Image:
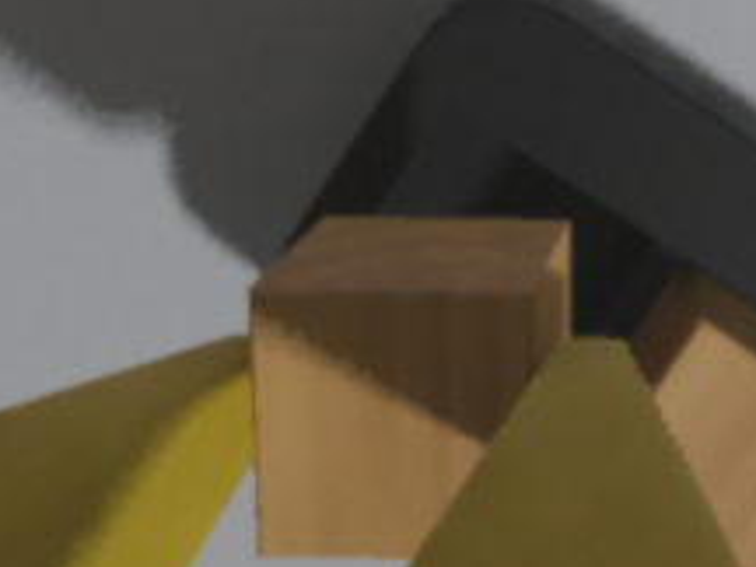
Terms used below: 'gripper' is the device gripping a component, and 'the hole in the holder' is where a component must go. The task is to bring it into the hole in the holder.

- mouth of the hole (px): (484, 272)
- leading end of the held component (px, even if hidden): (450, 334)
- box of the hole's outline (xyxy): [312, 103, 654, 435]
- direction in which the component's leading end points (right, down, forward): [-0.02, -0.21, 0.98]
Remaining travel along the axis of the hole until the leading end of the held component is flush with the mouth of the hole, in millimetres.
Unclear from nearly end-on: about 8 to 31 mm. A look from the side would help.
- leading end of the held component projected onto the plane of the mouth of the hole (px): (462, 279)
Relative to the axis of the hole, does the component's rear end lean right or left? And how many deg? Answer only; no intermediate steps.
left, 6°
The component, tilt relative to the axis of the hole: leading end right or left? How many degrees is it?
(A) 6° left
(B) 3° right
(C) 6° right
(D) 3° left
C
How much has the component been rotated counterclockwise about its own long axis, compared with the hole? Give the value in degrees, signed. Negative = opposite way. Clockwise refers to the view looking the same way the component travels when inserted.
34
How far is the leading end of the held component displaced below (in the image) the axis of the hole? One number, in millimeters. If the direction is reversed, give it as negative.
0.7
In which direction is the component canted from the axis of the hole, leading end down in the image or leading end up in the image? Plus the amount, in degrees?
up, 1°
